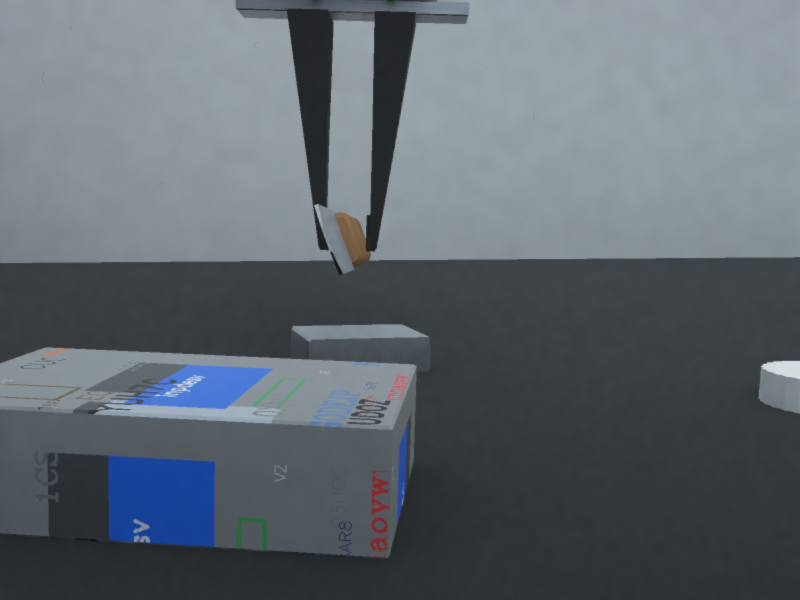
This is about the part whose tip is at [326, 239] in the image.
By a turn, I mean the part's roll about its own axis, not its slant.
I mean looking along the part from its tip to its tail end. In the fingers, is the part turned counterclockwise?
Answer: Yes
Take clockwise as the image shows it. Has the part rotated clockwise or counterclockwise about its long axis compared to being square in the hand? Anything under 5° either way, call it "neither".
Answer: Counterclockwise
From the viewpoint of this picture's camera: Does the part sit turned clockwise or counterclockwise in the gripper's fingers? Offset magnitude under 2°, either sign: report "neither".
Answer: Counterclockwise
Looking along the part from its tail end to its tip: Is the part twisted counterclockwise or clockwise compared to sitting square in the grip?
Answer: Clockwise
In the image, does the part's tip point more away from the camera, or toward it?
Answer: Toward
